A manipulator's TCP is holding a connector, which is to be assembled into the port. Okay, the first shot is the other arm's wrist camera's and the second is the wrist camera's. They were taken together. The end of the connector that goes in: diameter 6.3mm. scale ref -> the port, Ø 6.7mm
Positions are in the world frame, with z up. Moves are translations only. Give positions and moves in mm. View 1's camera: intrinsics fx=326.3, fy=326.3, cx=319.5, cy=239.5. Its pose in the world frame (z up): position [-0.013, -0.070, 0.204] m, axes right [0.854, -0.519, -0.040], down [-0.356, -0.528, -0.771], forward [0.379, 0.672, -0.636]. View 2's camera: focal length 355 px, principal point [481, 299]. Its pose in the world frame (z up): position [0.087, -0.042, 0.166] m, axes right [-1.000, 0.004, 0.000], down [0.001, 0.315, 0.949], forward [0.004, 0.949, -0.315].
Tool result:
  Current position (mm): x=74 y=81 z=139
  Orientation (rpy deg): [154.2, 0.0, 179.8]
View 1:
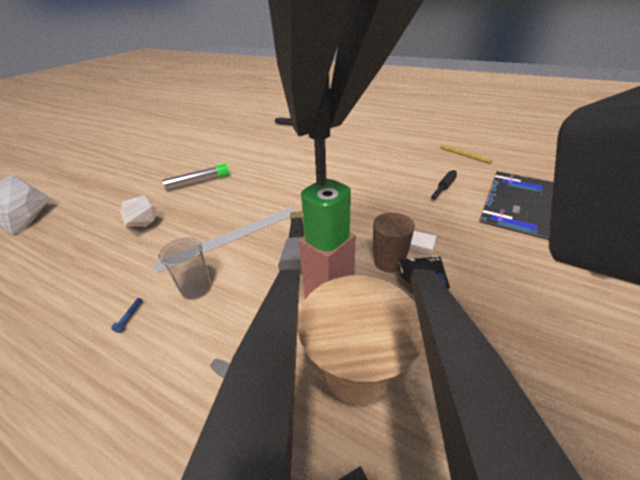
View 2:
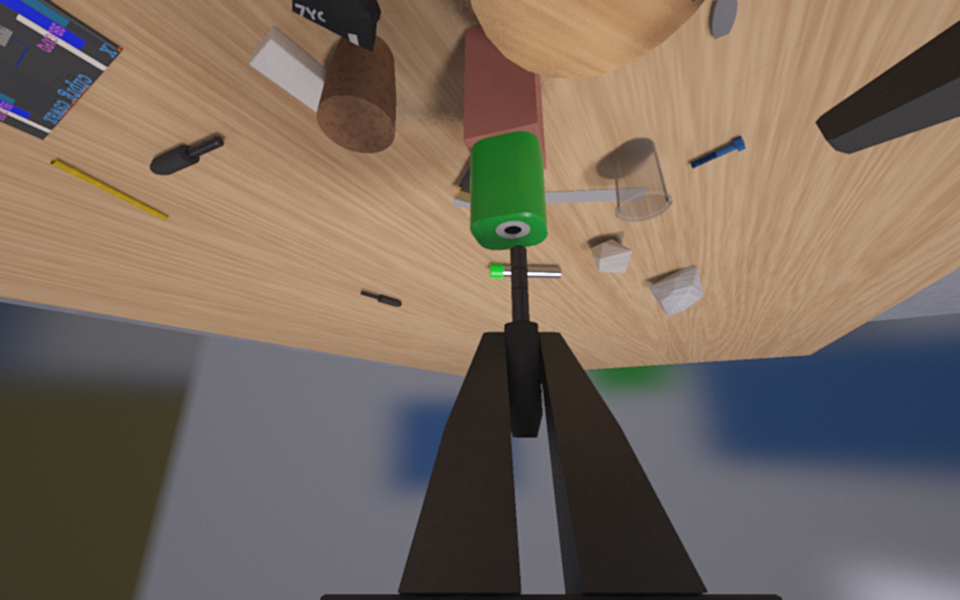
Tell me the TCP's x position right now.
74 mm
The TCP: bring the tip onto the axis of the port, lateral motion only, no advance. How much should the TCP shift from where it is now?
x=2 y=-3 z=0
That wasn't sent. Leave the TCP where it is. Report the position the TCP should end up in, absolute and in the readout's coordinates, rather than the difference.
x=74 y=81 z=139
